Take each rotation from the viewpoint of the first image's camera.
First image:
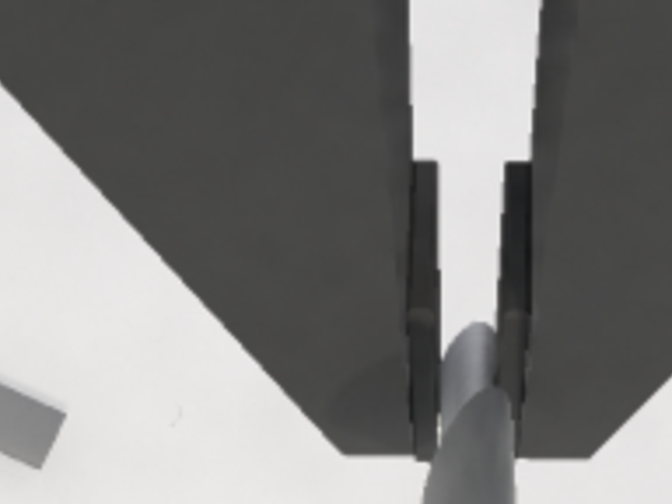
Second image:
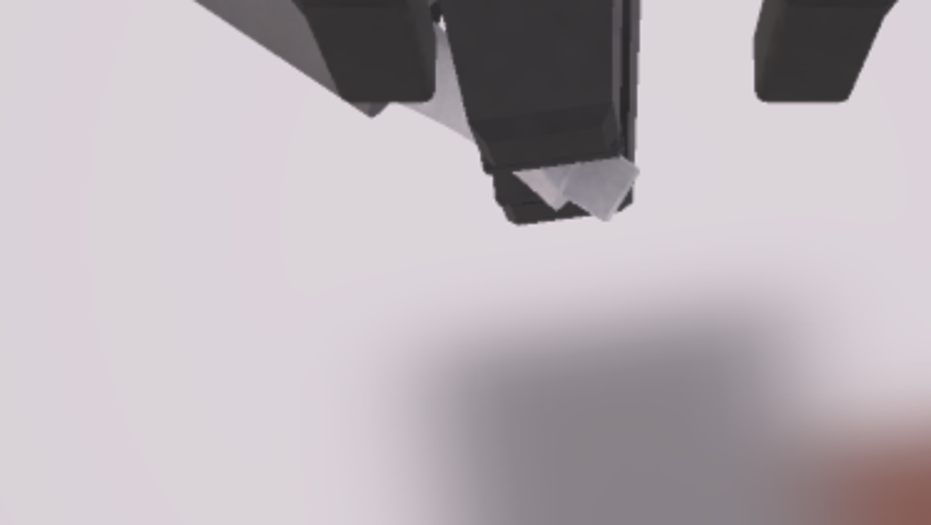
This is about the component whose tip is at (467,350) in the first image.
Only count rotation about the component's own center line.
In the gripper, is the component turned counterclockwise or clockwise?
Clockwise
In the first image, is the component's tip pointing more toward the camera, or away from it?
Away
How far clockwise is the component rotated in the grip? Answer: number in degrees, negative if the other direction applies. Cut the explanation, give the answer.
+19.1
